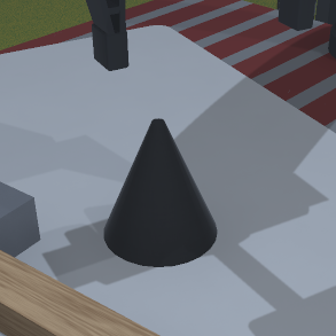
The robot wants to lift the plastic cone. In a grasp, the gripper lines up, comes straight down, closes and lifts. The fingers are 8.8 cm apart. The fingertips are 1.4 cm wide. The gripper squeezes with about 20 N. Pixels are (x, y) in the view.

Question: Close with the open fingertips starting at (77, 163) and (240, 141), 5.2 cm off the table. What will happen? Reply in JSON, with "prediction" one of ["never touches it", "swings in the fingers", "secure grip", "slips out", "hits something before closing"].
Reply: {"prediction": "secure grip"}
